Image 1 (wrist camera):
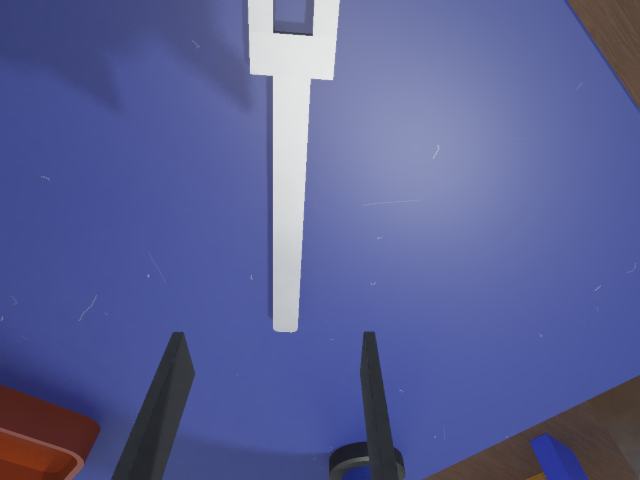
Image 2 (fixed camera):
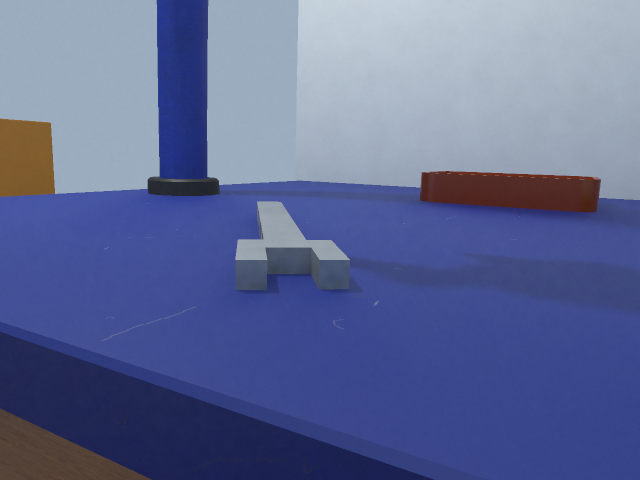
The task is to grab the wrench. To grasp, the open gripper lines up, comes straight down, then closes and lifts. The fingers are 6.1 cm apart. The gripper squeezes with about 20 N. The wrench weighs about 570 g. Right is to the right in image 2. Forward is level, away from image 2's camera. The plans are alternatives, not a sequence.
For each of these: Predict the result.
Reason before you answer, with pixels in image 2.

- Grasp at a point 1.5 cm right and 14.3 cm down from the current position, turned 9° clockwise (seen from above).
Open fingertips: (246, 234) and (344, 236)
Their height above the table: 0.4 cm
Way in: clear.
The fingers overlap it by 0.8 cm from their tips.
Width at the pads: 2.1 cm
Once gripped, the pads press on it head-on.
Weight: about 570 g
Center of mass: (277, 231), 0.1 cm horizontally from the middle of where it's gripped
The pads can hold that.
Answer: It's held firmly, and lifts cleanly.

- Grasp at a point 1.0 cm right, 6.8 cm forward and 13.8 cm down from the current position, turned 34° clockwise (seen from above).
Open fingertips: (257, 211) and (330, 216)
Their height above the table: 1.0 cm
Way in: a finger hits the wrench at (262, 207).
Answer: A finger hits the wrench on the way in.

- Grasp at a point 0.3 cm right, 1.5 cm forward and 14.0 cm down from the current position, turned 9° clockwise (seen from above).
Open fingertips: (231, 225) and (325, 227)
Their height above the table: 0.7 cm
Way in: clear.
The fingers overlap it by 0.5 cm from their tips.
Width at the pads: 2.2 cm
Once gripped, the pads press on it head-on.
Weight: about 570 g
Center of mass: (277, 231), 1.6 cm horizontally from the middle of where it's gripped
The pads can hold that.
Answer: It's held firmly, and lifts cleanly.
